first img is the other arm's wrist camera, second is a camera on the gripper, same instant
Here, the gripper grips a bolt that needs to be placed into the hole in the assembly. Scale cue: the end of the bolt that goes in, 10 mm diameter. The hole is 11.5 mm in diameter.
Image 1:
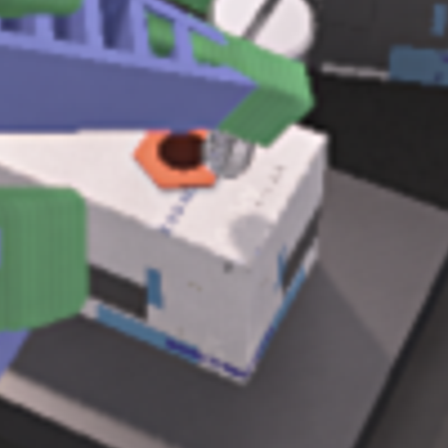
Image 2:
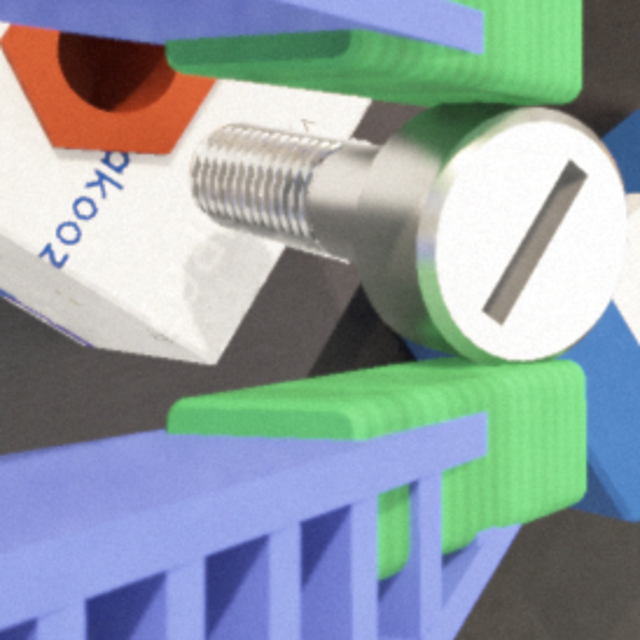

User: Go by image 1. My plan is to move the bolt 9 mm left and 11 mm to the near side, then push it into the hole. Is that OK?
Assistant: No. That move goes the wrong way. Swing the bolt's rear end 7.0° left and 7.2° to the far side, pivoting on its tip. Move the bolt 9 mm left and 11 mm to the far side. Then slide it straight in.
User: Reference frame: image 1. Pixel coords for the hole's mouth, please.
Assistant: [183, 150]
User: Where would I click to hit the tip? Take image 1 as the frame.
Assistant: [226, 159]
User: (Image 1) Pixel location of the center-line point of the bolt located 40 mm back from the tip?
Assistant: [257, 33]
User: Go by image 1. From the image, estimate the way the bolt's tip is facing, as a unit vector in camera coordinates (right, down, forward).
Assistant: [-0.09, 0.62, 0.78]
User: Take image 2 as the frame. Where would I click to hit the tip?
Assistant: [235, 175]
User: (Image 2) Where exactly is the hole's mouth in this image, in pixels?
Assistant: [119, 52]
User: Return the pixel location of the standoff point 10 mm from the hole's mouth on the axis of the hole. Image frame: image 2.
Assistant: [156, 41]
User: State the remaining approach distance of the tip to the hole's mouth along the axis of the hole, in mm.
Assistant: 10 mm
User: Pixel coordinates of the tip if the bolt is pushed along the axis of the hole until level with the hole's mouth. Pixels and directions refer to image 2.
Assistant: [197, 178]
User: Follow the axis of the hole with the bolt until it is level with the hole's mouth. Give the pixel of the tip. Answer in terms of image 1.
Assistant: [226, 190]
